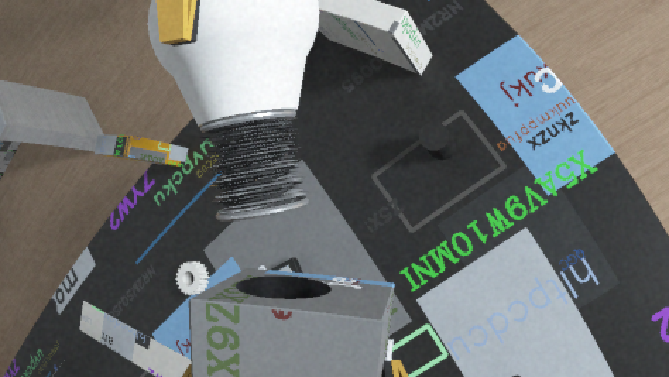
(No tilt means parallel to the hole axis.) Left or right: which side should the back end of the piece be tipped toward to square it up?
Right
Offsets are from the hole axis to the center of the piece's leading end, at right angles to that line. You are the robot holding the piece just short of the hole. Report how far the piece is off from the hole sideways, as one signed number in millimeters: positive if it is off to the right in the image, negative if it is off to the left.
-6 mm
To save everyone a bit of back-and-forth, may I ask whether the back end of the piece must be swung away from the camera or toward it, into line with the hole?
Away
